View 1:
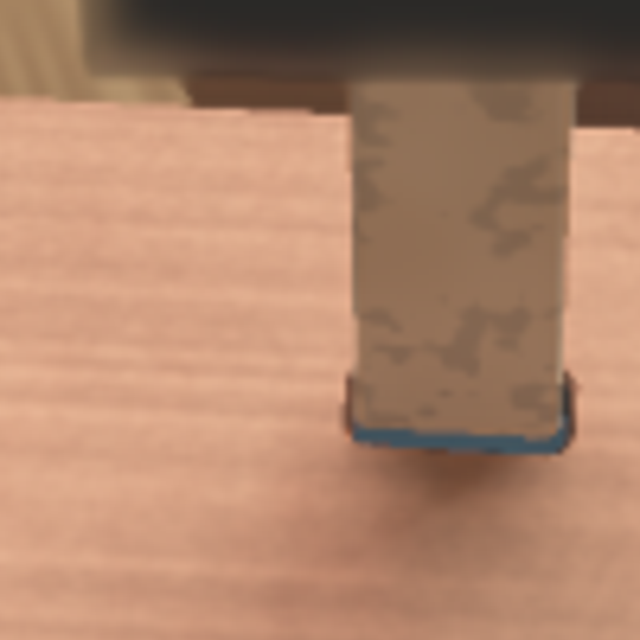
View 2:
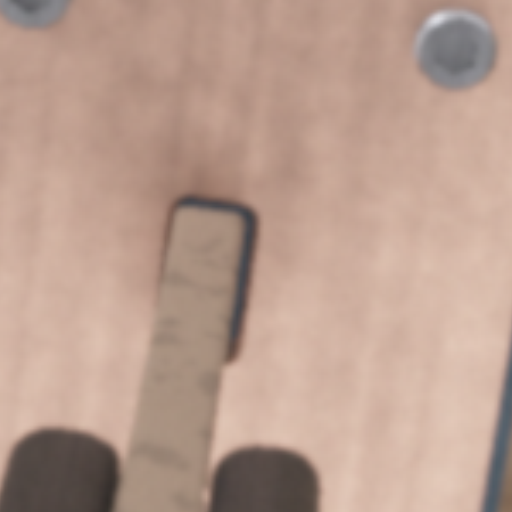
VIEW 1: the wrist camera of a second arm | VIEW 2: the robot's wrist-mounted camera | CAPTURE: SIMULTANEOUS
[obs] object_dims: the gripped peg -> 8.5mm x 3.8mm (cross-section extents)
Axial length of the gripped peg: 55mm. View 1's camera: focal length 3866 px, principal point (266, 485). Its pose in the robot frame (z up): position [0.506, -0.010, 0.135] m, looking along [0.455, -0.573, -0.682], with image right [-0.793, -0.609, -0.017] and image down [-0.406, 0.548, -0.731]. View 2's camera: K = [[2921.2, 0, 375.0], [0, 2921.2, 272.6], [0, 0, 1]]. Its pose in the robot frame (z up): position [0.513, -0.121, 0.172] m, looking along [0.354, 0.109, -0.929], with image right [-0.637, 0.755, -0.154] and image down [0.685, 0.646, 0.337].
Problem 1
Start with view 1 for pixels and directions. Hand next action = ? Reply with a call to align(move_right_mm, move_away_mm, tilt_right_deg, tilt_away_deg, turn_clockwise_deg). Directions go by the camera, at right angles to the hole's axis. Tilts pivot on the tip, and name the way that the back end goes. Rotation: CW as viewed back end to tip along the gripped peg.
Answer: align(0.1, -0.2, 0, 0, 0)
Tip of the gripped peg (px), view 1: (459, 398)
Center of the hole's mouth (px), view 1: (460, 404)
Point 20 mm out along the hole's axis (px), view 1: (464, 67)
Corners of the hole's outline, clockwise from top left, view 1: (356, 359), (571, 371), (565, 451), (347, 438)
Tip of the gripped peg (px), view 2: (201, 283)
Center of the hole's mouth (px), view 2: (205, 281)
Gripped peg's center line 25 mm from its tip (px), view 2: (167, 480)
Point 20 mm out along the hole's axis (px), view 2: (178, 433)
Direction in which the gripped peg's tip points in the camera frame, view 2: [0.01, -0.36, 0.93]
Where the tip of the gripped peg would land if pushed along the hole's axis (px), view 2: (201, 282)
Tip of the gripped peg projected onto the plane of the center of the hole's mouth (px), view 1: (458, 400)
